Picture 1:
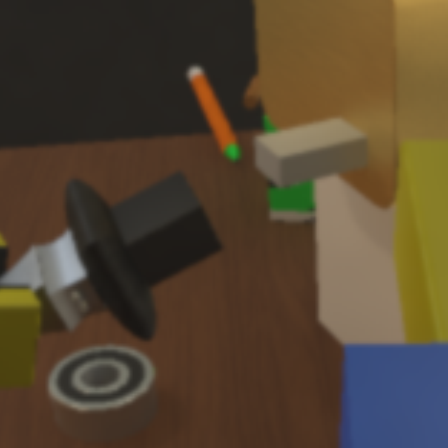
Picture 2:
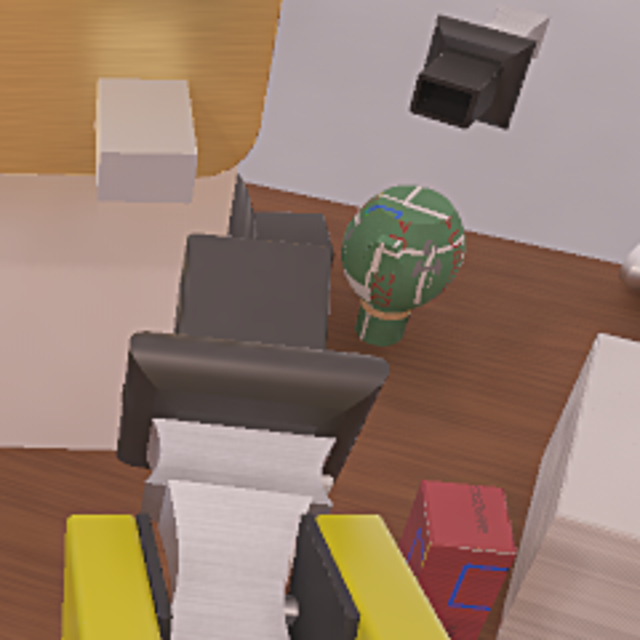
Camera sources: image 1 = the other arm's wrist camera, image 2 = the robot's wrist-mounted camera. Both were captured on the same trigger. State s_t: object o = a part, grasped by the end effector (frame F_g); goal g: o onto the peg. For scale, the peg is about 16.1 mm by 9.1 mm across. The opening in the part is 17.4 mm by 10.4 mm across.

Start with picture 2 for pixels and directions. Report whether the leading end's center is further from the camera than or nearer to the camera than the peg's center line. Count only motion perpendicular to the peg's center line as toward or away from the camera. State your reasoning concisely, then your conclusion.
Picture 2: leading end at (252, 268), peg at (146, 178)
Picture 1: leading end at (202, 208), peg at (267, 162)
Let g be the gap along the axis, d the offset away from picture 2's camera, and s the offset to the right in picture 2
s ≈ 14.7 mm
In picture 2 it looks 15.1 mm out along the axis: 0.5 g + 0.86 d - 0.06 s = 15.1
In picture 1 it looks 18.4 mm out along the axis: 0.93 g + 0.08 d - 0.35 s = 18.4
Solving: g = 25.0 mm, d = 4.1 mm
Answer: further
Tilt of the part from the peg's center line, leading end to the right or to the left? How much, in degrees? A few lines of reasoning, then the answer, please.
Leading end at (252, 268)
50 mm back along its center line: (227, 564)
If it were straight, that would be at (292, 495)
The difference has a component of 71.4 px to the left
At about 7.81 px/mm, that's 71.4 / 7.81 = 9.1 mm
Its tail end leans asin(9.1 / 50) = 10° that way, so its leading end points to the right
Answer: 10° right
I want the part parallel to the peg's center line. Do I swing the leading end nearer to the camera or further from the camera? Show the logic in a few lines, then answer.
If it were straight, the part would be seen about 35° from end-on
It's seen about 52° from end-on
Its tail end leans 52 - 35 = 17° further from the camera, so its leading end points nearer to the camera
Answer: further
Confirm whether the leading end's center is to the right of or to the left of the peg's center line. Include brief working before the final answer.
Leading end at (252, 268), peg at (146, 178)
Gap along the axis ≈ 24.9 mm
Pushed straight on, it lands at (237, 183)
Its miss has a component of 89.9 px to the right
Scale that way ≈ 6.1 px/mm
Offset = 89.9 / 6.1 = 14.7 mm
Answer: right
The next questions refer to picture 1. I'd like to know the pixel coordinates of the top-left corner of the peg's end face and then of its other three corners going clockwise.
(254, 136), (279, 157), (281, 188), (256, 166)
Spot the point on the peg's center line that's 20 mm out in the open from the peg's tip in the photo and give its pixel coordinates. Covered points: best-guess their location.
(198, 178)
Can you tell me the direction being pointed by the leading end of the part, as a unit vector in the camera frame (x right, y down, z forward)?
[0.88, -0.46, 0.12]
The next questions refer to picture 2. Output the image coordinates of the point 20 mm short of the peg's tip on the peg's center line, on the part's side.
(151, 244)
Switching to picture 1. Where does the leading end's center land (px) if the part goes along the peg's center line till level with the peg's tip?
(292, 185)
